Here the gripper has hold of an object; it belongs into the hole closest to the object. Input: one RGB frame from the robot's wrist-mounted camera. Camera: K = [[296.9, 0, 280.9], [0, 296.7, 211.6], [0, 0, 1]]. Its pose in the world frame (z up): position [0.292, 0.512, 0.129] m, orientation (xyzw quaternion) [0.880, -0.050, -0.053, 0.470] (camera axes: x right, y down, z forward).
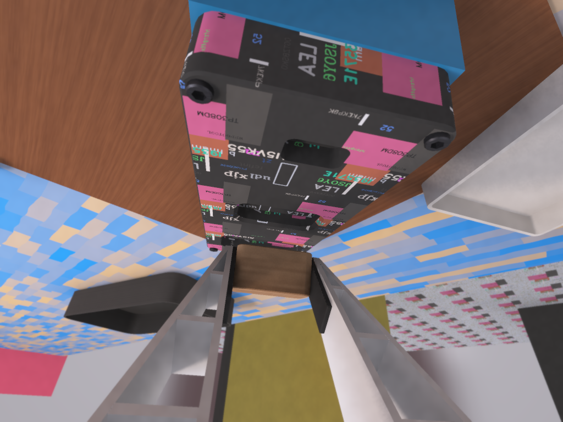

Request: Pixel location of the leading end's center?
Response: [273, 252]

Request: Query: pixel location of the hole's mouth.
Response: [277, 218]

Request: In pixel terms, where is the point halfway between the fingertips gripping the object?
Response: [271, 263]

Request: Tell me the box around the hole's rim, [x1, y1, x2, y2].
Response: [237, 205, 319, 229]

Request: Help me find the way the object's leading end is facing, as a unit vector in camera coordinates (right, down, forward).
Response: [0.09, -0.93, 0.35]

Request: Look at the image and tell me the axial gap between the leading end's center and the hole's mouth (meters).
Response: 0.0190

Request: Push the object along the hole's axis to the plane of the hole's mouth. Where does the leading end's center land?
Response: [276, 217]

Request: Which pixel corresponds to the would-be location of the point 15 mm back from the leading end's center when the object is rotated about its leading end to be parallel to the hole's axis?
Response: [270, 282]

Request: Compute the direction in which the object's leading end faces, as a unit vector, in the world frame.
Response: [0.07, 0.21, -0.97]

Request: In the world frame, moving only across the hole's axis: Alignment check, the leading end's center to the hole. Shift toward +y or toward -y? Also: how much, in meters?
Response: 0.0013 m -y

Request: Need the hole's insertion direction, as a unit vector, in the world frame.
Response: [0.08, 0.22, -0.97]

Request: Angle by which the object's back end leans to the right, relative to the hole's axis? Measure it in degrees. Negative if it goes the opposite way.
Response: 0

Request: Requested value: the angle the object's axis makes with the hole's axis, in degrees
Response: 0
